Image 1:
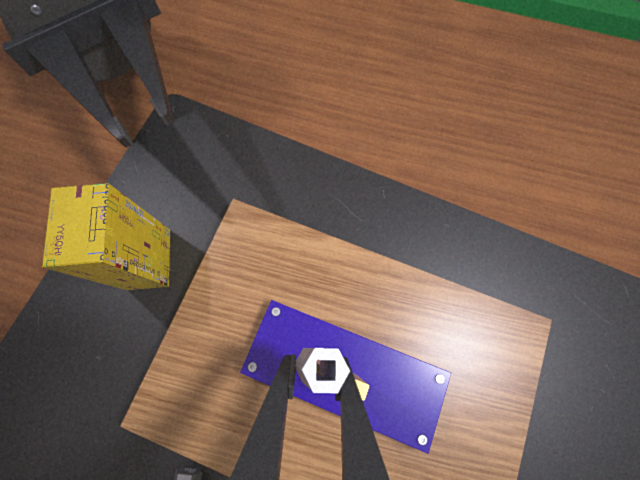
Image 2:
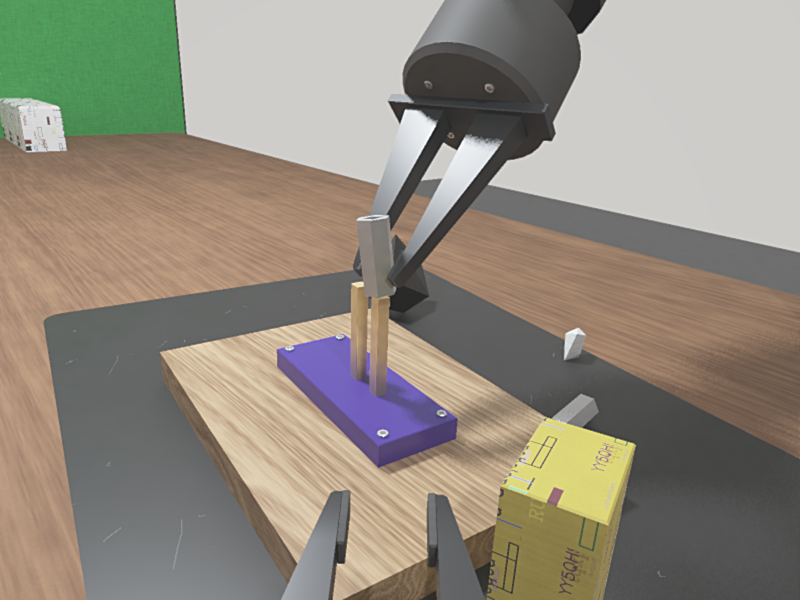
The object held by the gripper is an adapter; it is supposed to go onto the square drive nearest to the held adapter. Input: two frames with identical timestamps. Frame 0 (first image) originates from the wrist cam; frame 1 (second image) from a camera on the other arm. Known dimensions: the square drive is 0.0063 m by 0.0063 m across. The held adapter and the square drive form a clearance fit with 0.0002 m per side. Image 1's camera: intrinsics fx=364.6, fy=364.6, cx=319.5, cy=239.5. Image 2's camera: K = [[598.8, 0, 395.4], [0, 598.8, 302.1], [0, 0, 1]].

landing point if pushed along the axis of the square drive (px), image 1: (312, 364)
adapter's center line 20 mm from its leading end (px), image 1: (319, 367)
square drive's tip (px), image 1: (317, 372)
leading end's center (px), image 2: (380, 293)
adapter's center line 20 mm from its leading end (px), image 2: (376, 250)

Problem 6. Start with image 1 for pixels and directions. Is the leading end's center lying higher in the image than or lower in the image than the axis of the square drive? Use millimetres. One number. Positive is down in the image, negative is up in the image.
-3.0

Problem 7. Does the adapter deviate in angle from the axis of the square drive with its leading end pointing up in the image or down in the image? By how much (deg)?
0°
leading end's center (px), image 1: (312, 364)
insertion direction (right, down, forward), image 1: [0.00, 0.27, 0.96]

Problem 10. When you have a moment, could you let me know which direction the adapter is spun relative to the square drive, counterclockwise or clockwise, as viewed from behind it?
Counterclockwise
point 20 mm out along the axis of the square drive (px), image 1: (317, 376)
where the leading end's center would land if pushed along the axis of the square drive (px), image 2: (380, 299)
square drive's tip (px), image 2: (380, 296)

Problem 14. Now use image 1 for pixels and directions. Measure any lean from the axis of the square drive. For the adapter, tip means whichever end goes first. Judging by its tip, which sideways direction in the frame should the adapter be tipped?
Right
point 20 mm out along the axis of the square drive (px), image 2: (381, 255)
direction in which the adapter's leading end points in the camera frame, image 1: [-0.15, 0.27, 0.95]
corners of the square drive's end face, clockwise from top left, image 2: (371, 295), (382, 293), (389, 297), (378, 299)

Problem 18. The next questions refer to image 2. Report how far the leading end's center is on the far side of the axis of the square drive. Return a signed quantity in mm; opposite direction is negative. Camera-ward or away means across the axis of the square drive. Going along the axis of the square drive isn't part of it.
-3.7

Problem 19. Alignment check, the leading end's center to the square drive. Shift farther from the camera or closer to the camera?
farther

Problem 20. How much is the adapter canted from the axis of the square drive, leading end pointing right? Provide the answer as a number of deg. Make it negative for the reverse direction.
7
